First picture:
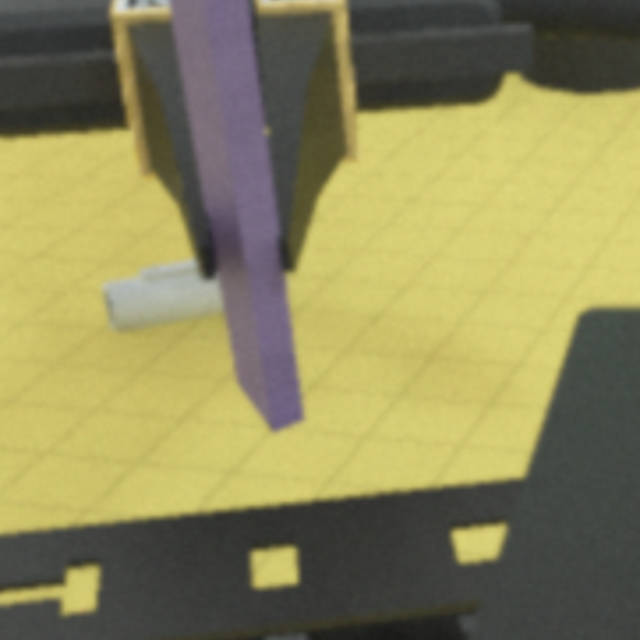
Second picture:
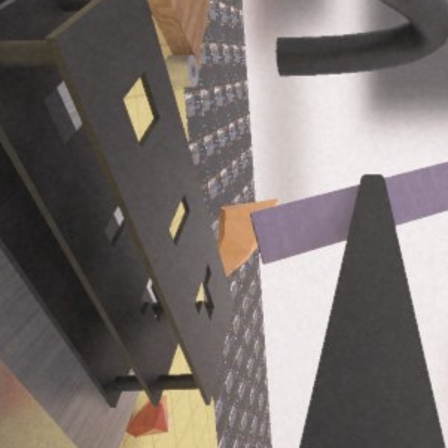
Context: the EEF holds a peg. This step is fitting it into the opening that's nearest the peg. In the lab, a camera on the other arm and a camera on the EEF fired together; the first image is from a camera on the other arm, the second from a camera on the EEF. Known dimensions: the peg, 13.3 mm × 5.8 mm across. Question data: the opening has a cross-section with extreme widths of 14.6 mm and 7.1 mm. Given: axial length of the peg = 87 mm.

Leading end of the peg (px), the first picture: (271, 403)
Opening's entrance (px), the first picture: (274, 562)
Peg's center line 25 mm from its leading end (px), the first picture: (252, 289)
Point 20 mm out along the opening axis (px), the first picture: (258, 455)
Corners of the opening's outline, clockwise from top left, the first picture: (251, 544), (293, 539), (297, 582), (253, 587)
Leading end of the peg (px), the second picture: (256, 238)
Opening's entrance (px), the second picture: (180, 219)
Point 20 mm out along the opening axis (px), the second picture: (249, 218)
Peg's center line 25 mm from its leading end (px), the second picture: (343, 214)
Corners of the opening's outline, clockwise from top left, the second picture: (184, 193), (190, 211), (175, 246), (169, 229)
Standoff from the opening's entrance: 24.0 mm
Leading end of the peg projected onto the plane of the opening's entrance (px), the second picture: (166, 240)
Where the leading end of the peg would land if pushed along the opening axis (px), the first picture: (288, 529)

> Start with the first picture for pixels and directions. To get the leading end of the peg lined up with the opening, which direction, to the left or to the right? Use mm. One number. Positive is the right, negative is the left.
-3.1

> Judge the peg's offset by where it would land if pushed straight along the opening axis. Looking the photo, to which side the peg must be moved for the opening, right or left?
Left

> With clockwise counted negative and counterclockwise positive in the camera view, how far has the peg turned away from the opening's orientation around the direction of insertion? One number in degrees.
+22°

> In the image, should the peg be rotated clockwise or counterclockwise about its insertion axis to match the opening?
clockwise

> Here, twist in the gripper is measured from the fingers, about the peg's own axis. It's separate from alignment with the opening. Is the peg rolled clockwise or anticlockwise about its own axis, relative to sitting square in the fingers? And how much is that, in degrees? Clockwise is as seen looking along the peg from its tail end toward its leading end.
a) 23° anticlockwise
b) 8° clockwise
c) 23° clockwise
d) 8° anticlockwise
a

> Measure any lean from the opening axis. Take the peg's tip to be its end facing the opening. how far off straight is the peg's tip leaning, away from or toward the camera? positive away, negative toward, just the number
+21°

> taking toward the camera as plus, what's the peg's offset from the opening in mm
-10.7 mm

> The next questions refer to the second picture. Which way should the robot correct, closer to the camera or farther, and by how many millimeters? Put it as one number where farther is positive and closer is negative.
+9.6 mm

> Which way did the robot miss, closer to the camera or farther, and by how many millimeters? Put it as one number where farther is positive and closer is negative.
-9.6 mm

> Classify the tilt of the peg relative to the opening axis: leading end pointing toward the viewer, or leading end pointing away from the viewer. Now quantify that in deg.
15° toward

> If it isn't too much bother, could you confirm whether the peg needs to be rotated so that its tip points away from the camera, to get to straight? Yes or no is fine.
Yes
